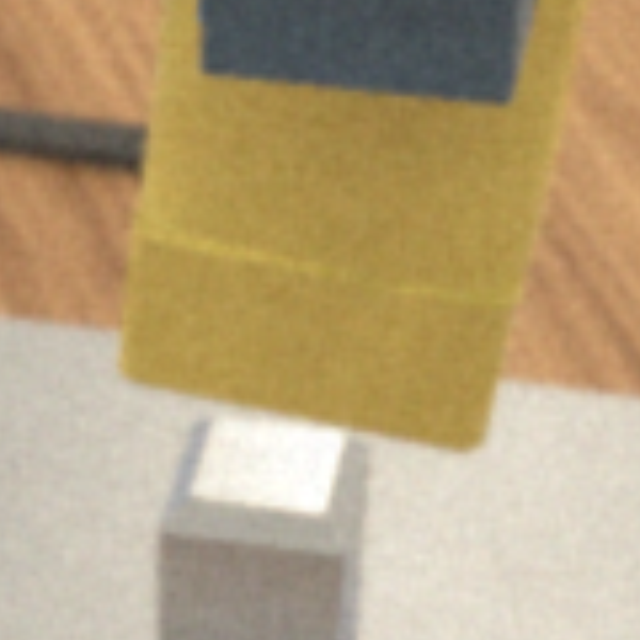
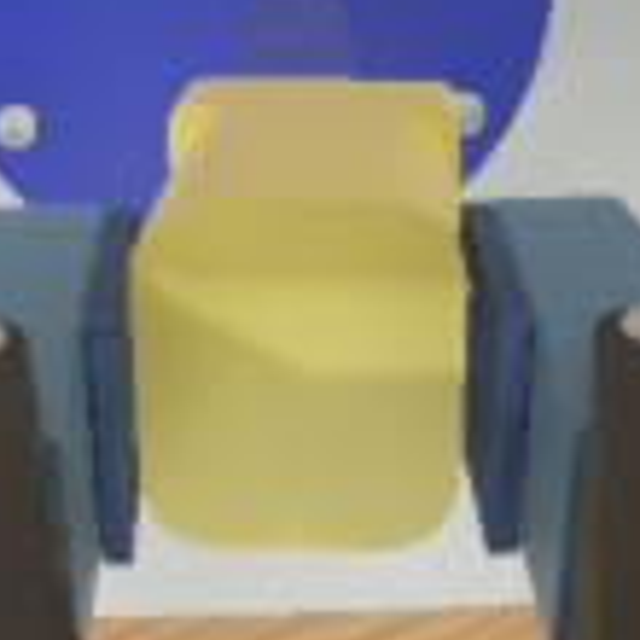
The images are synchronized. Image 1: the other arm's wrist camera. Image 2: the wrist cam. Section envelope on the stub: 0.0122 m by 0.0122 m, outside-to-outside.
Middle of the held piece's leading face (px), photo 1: (327, 325)
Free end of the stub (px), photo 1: (267, 464)
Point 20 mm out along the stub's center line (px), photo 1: (278, 199)
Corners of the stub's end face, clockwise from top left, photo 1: (215, 418), (342, 434), (322, 512), (191, 495)
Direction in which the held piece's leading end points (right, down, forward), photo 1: [-0.12, 0.75, 0.66]
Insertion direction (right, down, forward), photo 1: [-0.03, 0.72, 0.69]
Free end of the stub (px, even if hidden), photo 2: (300, 198)
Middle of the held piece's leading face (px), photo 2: (319, 209)
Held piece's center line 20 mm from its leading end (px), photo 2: (309, 286)
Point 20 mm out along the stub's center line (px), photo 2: (303, 284)
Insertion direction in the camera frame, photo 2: [-0.04, -0.41, 0.91]
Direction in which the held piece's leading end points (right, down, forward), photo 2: [0.02, -0.33, 0.94]
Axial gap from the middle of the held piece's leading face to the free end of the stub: 12.4 mm
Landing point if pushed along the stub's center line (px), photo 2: (315, 161)
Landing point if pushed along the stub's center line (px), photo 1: (318, 485)
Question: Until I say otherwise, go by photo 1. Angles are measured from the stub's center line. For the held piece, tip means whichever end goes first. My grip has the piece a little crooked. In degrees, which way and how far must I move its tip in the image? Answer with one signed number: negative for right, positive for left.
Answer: -5°
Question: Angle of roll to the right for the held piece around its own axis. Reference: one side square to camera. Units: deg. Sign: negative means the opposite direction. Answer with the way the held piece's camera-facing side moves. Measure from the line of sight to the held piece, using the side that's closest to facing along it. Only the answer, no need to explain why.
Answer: -5
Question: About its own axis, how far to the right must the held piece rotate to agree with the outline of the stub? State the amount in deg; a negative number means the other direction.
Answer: 1
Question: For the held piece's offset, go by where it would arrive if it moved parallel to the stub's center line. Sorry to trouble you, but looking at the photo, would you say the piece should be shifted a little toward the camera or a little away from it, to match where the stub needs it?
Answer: away
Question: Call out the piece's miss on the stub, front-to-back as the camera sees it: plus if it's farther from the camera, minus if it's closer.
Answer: -2.0 mm
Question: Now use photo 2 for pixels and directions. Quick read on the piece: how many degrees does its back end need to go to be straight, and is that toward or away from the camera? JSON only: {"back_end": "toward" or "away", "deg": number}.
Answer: {"back_end": "away", "deg": 5}
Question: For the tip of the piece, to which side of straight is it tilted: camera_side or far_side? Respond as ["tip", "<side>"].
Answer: ["tip", "far_side"]
